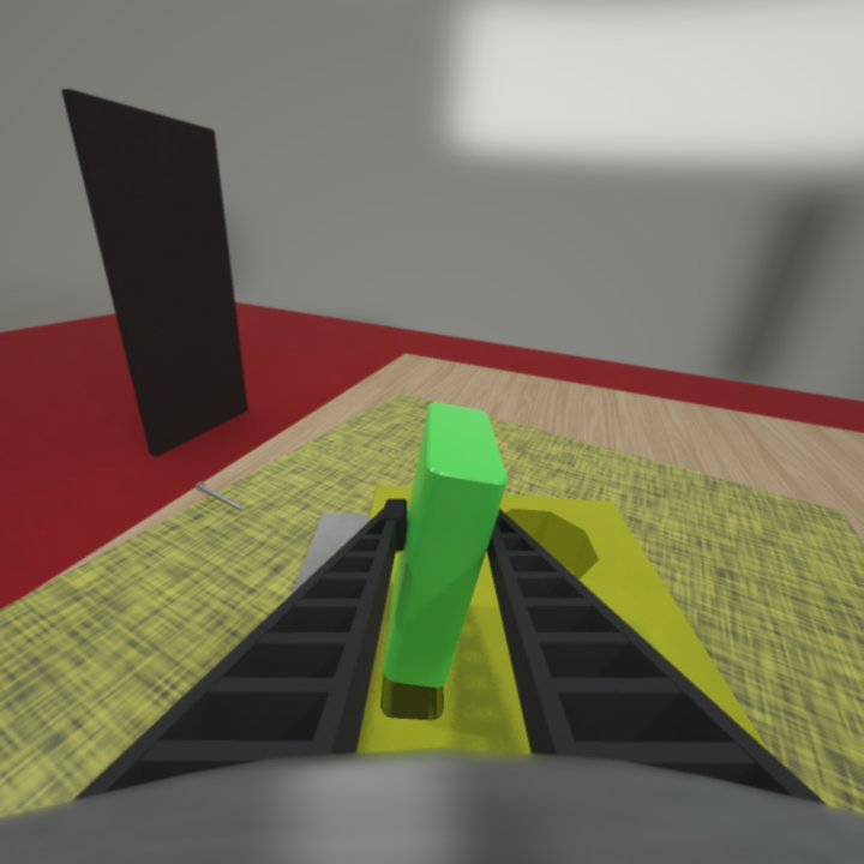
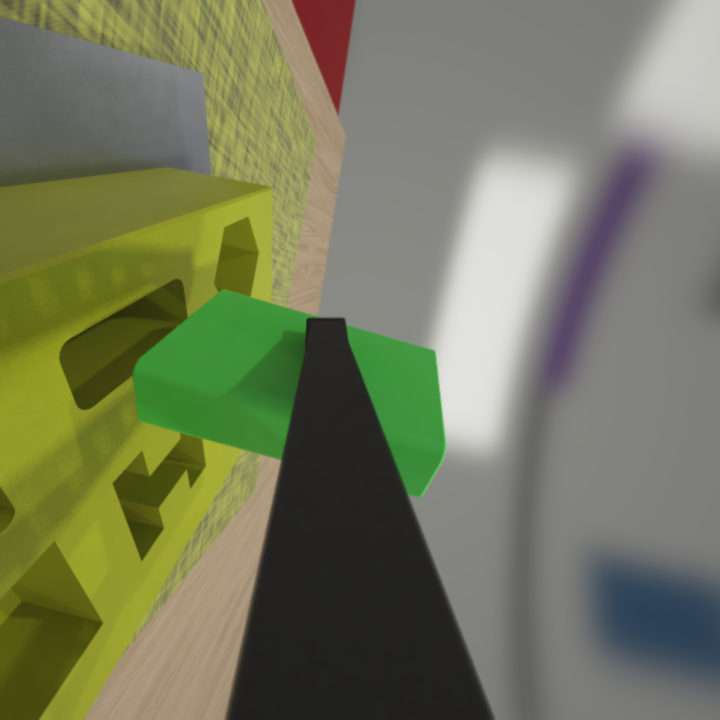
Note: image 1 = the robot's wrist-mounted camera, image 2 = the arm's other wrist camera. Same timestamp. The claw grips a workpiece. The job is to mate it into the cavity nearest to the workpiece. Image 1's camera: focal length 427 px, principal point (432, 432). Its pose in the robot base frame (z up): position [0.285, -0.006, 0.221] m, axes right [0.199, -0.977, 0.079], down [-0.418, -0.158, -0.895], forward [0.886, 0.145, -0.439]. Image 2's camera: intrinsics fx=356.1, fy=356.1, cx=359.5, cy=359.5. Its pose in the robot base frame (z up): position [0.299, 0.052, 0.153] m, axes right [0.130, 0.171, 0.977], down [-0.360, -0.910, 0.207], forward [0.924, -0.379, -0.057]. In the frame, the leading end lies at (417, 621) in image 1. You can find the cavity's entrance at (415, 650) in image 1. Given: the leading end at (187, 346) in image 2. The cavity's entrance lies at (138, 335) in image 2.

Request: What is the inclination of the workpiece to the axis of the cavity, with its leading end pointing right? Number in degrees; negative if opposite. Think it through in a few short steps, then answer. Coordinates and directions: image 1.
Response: Leading end at (417, 621)
50 mm back along its center line: (447, 498)
If it were straight, that would be at (428, 499)
The difference has a component of 18.6 px right
At about 3.45 px/mm, that's 18.6 / 3.45 = 5.4 mm
Its tail end leans asin(5.4 / 50) = 6° that way, so its leading end points left
=> -6
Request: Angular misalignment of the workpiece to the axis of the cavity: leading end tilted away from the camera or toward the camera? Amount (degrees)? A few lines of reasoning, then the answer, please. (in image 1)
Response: If it were straight, the workpiece would be seen about 40° from end-on
It's seen about 43° from end-on
Its tail end leans 43 - 40 = 3° away from the camera, so its leading end points toward the camera
=> toward, 3 degrees
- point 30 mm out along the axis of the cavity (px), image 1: (420, 587)
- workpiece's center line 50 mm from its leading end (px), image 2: (359, 395)
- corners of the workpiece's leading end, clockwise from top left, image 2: (131, 365), (224, 287), (222, 335), (138, 424)
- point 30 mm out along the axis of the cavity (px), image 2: (240, 357)
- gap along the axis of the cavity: 14.5 mm
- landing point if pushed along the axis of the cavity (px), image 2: (138, 335)
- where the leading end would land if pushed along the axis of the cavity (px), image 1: (415, 650)
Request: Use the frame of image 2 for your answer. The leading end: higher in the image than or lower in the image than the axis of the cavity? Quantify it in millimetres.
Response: 0.0 mm
